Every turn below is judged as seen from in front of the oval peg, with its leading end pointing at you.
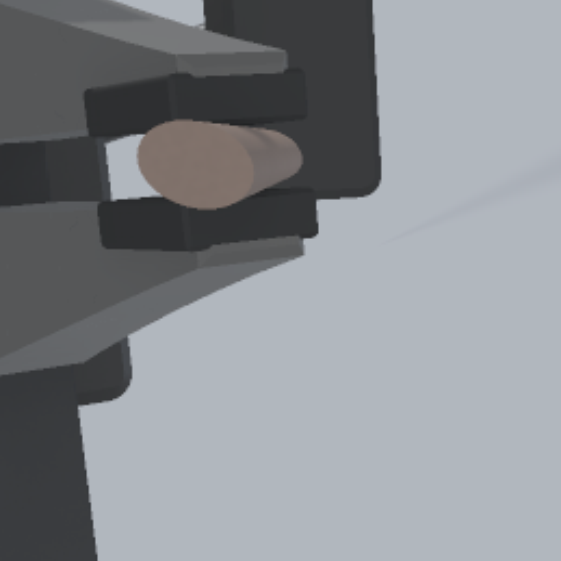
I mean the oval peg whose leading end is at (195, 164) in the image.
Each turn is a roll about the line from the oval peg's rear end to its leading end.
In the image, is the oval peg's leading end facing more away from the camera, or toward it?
Toward

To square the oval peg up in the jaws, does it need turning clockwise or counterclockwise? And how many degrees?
Counterclockwise, 20 deg

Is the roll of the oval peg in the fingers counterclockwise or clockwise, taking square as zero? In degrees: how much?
Clockwise, 20 deg
